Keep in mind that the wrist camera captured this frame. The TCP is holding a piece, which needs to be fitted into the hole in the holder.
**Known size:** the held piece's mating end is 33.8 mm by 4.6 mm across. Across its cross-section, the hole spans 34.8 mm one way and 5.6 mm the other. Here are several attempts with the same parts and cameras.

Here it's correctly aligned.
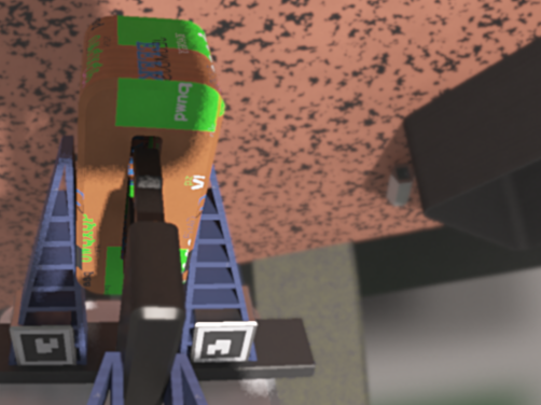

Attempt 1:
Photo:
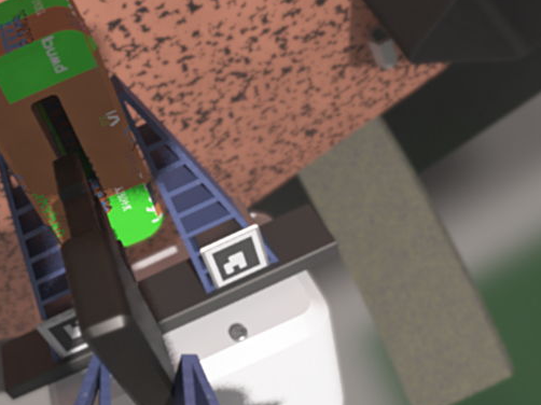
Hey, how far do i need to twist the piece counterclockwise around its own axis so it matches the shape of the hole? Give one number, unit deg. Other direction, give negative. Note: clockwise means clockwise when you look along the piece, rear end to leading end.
-0.9
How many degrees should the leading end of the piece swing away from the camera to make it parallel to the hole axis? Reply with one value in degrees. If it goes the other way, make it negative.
2.9
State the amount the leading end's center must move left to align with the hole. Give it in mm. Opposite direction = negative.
0
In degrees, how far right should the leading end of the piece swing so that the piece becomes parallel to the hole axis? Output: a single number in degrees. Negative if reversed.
-1.2
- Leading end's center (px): (91, 208)

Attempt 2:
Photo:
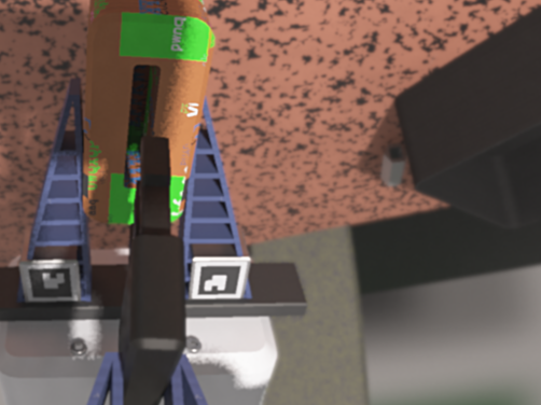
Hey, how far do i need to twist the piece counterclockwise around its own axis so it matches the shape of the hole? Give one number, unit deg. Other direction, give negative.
0.0
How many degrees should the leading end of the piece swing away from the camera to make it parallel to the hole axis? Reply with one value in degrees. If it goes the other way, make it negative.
10.5
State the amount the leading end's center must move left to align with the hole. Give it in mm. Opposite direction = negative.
1
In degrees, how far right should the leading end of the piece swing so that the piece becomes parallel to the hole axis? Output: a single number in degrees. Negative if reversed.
-2.9
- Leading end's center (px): (147, 189)

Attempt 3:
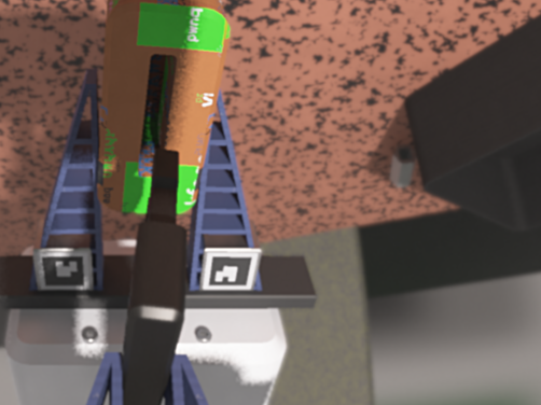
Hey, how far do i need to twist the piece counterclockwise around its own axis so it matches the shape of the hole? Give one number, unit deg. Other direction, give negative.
0.0
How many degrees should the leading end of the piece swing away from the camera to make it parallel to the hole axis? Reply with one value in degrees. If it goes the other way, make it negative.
-0.6
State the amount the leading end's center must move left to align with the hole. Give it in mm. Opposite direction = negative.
-1
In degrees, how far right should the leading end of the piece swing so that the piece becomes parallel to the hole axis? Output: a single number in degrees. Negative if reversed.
-4.8
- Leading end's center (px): (158, 208)

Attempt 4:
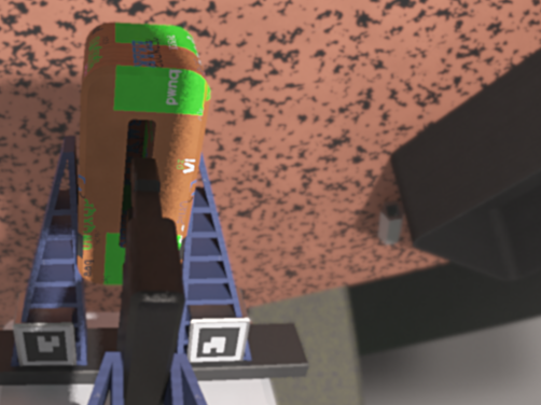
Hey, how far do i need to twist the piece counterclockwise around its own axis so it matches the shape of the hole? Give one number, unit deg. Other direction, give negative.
0.0
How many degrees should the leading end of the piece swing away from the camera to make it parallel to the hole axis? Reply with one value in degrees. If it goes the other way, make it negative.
0.0
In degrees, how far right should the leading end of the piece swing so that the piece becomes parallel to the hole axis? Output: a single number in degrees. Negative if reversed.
0.0
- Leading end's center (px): (137, 220)

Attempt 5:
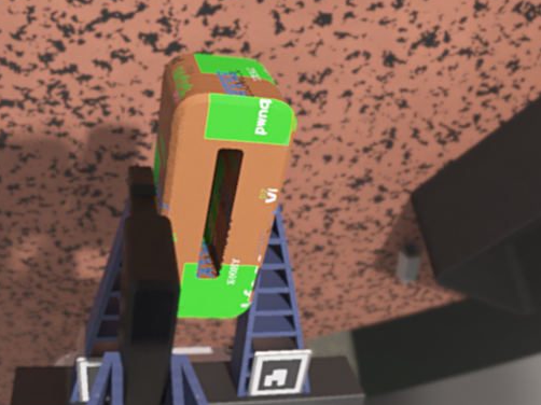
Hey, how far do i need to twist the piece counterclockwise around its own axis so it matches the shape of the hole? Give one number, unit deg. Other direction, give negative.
-1.3
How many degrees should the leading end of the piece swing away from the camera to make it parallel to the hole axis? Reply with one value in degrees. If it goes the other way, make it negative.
0.0
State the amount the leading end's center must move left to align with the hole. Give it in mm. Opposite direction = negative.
-17
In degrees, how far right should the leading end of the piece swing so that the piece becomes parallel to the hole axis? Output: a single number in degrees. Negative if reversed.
0.0
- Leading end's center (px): (136, 230)

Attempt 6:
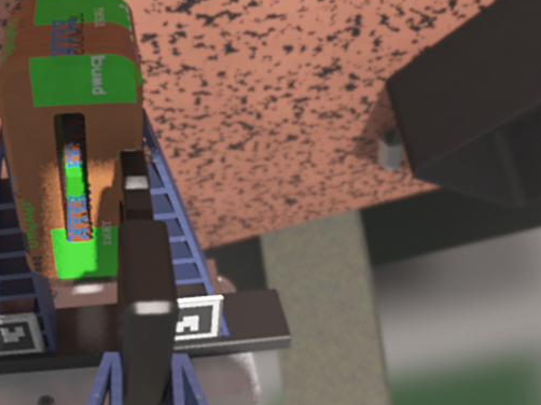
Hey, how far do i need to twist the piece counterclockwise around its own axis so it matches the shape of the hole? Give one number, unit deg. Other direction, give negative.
0.9
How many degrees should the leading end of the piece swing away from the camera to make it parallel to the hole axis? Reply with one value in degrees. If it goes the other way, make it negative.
-3.0
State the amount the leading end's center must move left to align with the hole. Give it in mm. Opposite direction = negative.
11
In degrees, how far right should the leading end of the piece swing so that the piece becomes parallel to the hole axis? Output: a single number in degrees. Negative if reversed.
0.0
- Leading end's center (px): (130, 211)
